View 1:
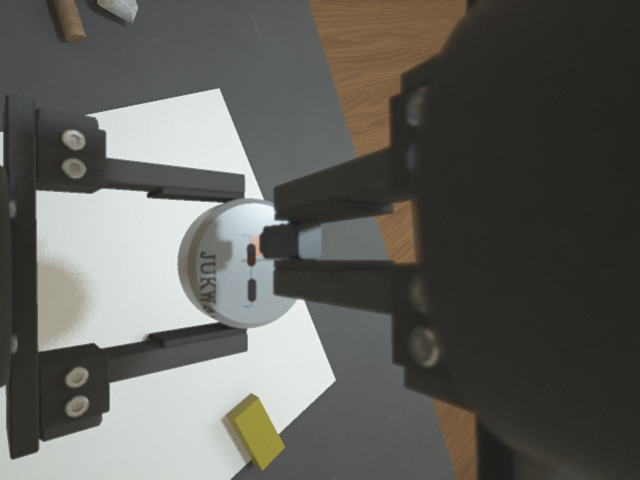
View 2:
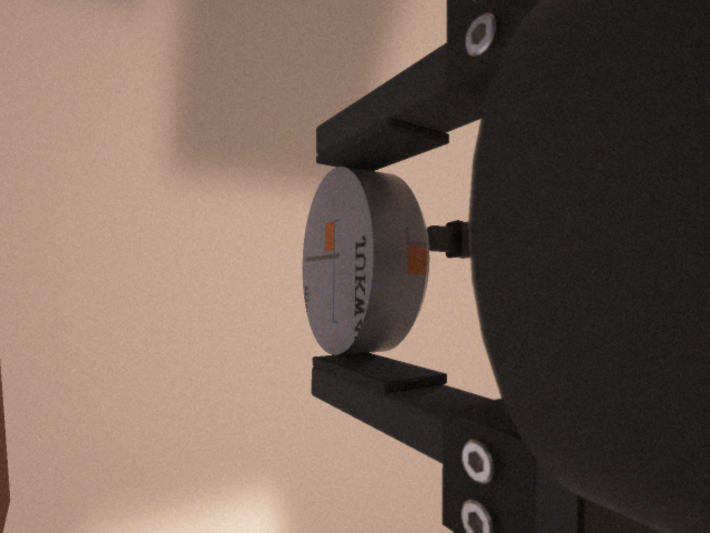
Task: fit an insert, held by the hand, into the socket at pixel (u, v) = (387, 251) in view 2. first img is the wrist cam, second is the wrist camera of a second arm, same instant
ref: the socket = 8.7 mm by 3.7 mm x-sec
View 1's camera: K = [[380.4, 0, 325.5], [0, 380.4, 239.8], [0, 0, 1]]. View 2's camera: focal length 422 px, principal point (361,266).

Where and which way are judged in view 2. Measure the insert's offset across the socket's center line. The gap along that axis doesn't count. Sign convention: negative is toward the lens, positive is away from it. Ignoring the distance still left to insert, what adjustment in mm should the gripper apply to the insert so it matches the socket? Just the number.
1.1

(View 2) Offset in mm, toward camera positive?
1.1 mm

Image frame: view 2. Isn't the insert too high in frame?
Yes
